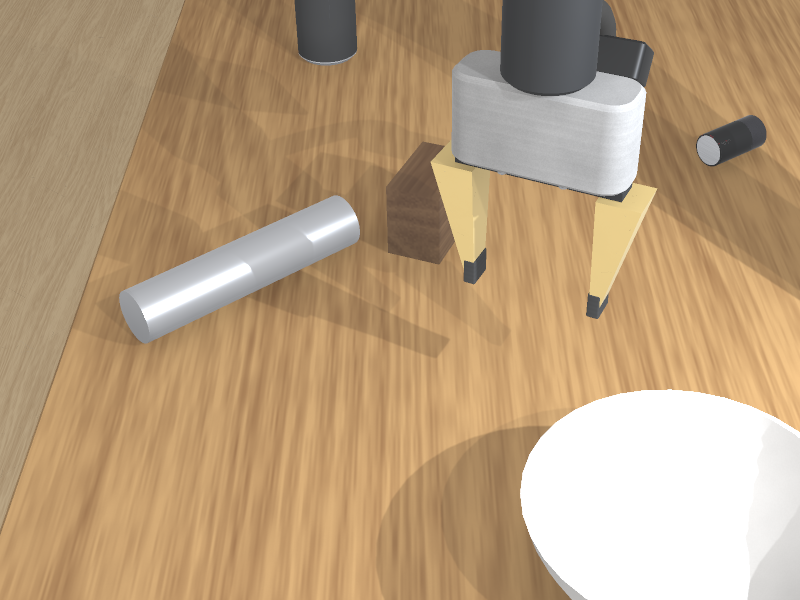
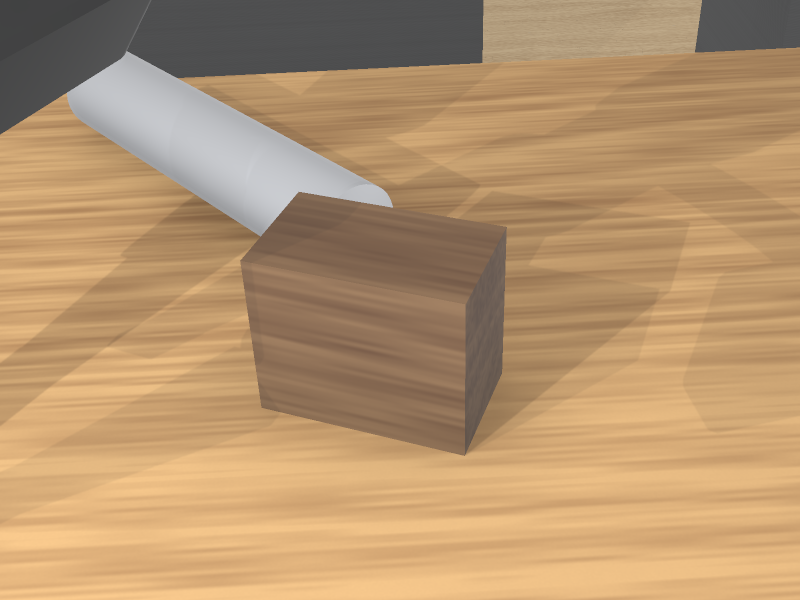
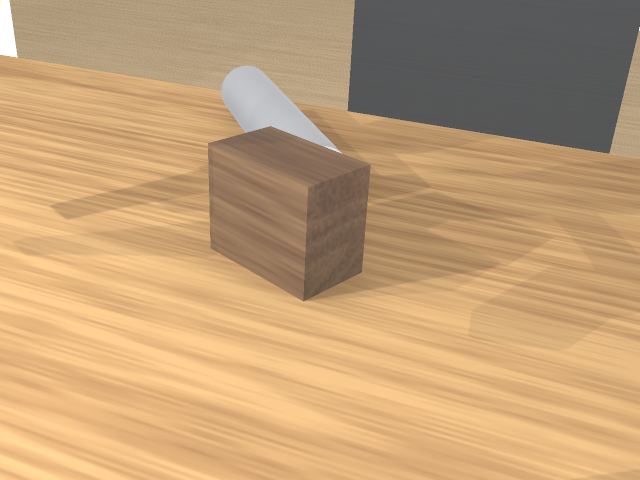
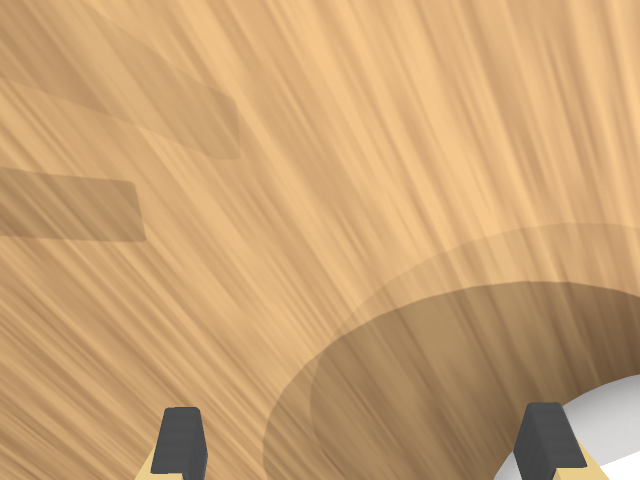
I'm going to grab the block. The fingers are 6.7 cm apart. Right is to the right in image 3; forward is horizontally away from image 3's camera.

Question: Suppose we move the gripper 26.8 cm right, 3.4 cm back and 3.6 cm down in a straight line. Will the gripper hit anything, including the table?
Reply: Yes
